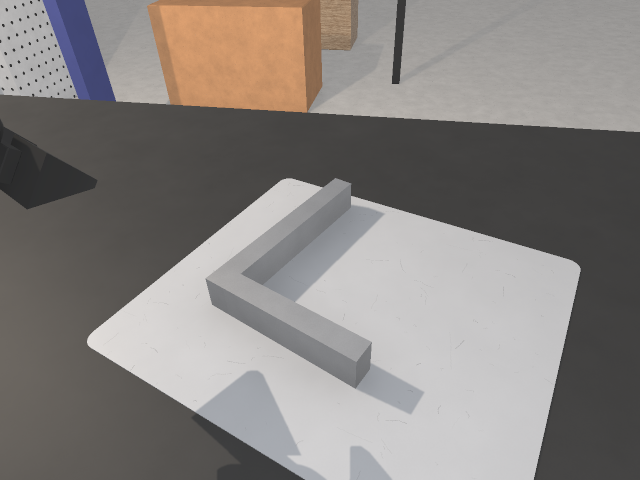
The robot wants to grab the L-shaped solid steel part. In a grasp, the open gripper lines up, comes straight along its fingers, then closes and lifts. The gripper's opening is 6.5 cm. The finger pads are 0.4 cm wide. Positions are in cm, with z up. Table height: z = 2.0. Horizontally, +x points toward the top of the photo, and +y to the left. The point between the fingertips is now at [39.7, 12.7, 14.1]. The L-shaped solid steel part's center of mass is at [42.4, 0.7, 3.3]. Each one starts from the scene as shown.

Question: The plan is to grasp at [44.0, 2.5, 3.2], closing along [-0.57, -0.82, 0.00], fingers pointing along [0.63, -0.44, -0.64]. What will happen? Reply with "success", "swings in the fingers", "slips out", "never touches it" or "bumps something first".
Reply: success

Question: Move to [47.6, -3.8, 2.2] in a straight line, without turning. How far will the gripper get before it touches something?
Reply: About 20.1 cm
